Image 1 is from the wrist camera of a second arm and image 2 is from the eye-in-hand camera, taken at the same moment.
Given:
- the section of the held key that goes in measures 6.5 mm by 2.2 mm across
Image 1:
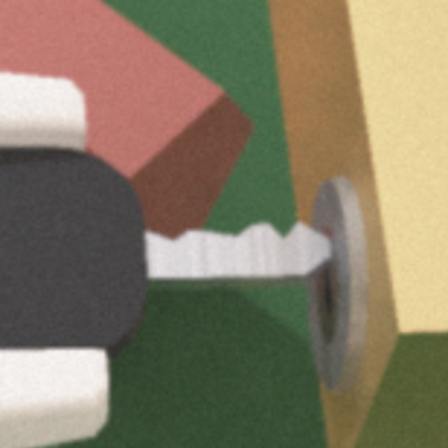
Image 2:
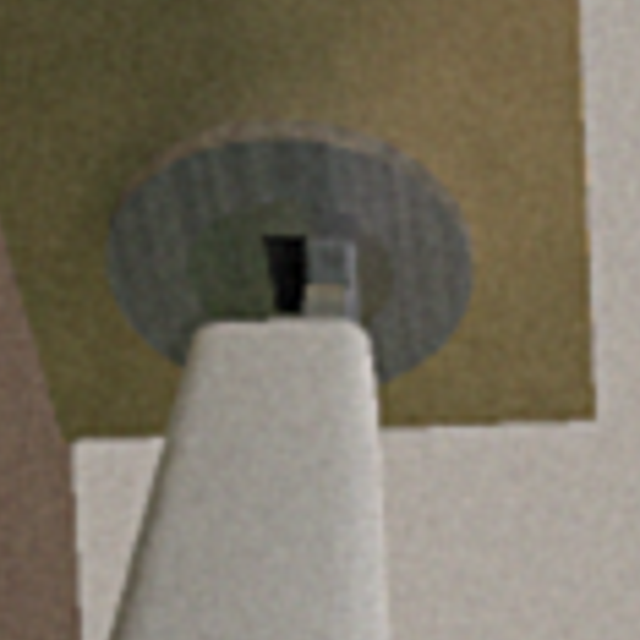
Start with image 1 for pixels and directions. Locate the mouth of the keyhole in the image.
(327, 285)

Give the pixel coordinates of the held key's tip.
(328, 253)

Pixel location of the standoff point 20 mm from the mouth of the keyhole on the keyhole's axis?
(136, 293)

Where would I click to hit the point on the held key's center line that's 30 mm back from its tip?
(37, 259)

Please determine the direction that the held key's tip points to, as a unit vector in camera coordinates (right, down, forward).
[1.00, -0.02, 0.03]

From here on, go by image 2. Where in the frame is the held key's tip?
(335, 250)

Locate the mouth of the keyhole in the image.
(290, 275)

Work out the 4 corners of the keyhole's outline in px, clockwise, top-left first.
(262, 235), (305, 233), (318, 313), (276, 315)

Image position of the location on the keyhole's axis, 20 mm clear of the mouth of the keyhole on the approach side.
(269, 530)

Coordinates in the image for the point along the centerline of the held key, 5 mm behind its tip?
(331, 308)

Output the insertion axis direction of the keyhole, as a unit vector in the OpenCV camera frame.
[-0.04, -0.73, 0.68]

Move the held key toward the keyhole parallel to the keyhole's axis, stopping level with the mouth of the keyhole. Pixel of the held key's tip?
(336, 248)

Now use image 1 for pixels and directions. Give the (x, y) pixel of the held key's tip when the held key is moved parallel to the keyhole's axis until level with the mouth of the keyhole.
(330, 253)

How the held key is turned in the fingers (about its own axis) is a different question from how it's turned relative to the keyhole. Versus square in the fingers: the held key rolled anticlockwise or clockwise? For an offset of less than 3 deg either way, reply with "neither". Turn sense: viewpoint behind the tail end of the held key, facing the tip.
neither

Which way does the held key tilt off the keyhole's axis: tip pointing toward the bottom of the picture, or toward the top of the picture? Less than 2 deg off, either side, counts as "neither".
neither

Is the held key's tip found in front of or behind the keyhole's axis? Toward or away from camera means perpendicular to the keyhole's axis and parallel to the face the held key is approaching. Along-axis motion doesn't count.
In front

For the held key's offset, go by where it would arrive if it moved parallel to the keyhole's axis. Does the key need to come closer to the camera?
No.
